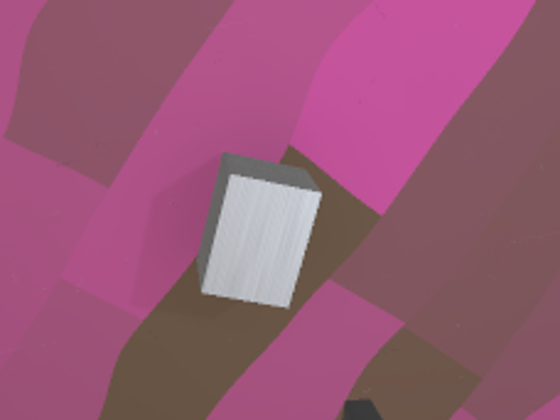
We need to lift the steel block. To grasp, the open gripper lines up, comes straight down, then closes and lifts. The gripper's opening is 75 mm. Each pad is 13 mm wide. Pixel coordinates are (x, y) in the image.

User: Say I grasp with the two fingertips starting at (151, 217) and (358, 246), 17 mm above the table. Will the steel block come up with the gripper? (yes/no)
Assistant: yes
